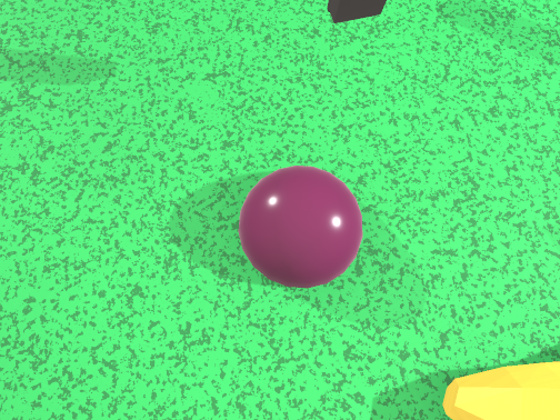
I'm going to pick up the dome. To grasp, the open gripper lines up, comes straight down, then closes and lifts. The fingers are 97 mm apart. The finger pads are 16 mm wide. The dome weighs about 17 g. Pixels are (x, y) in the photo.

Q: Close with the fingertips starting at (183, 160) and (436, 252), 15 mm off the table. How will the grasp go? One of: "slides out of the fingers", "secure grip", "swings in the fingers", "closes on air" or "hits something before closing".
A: slides out of the fingers
